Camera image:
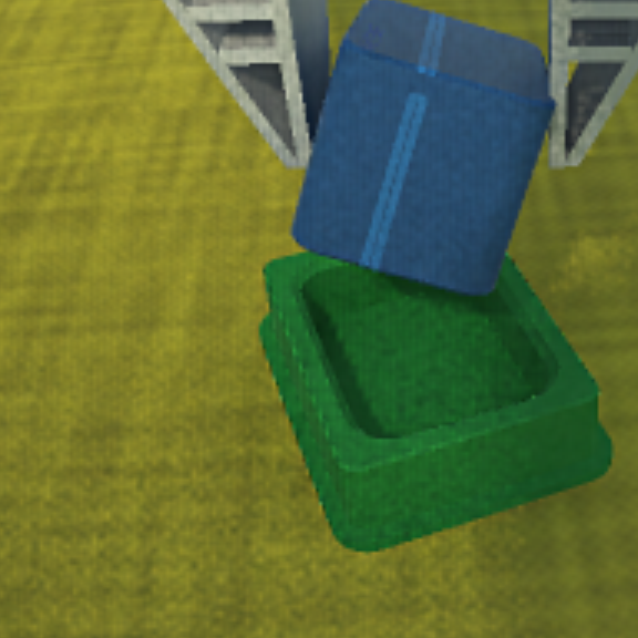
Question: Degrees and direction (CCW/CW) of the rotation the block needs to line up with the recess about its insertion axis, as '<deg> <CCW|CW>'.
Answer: 23 CCW

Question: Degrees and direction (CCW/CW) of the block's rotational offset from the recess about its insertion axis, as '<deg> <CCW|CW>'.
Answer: 23 CW

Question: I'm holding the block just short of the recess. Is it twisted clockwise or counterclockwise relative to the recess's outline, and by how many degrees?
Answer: Clockwise, 23 degrees.

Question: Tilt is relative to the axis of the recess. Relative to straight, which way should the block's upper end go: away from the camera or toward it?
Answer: Its upper end should go toward the camera.

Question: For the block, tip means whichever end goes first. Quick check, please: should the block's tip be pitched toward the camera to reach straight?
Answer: No

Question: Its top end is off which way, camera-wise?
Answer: Away from the camera.

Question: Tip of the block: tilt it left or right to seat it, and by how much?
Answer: Right by 20°

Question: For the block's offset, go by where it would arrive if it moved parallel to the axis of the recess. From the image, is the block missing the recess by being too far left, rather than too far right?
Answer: Yes

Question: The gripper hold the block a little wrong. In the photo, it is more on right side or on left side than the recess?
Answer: Left side

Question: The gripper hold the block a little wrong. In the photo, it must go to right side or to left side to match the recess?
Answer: Right side
